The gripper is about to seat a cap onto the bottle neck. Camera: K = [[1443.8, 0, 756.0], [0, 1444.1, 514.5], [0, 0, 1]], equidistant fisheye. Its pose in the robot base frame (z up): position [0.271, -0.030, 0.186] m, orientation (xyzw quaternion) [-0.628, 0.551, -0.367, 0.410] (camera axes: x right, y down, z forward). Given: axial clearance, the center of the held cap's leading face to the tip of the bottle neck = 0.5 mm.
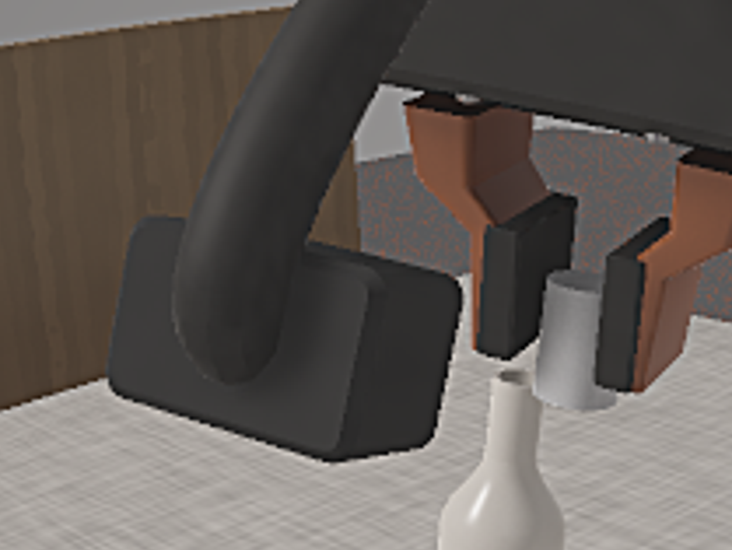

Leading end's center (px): [574, 396]
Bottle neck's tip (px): [519, 377]
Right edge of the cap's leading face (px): [616, 402]
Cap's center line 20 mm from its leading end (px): [588, 296]
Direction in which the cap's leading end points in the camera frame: [-0.17, 0.91, 0.37]
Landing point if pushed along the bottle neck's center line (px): [574, 399]
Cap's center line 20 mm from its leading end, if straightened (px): [588, 297]

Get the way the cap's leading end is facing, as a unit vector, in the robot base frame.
[-0.04, 0.16, -0.99]

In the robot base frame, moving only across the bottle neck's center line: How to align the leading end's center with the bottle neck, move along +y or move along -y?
+y

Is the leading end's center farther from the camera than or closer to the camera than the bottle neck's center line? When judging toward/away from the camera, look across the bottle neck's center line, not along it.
Closer

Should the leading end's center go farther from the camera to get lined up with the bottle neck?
Yes

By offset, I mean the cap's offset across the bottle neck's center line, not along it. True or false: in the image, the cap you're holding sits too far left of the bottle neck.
False

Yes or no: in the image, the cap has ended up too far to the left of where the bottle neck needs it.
No

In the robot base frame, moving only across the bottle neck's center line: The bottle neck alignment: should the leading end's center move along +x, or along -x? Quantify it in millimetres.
+x, 5.9 mm

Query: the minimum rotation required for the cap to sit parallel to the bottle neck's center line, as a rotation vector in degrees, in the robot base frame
[0, -2, 0]
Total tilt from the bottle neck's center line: 2°
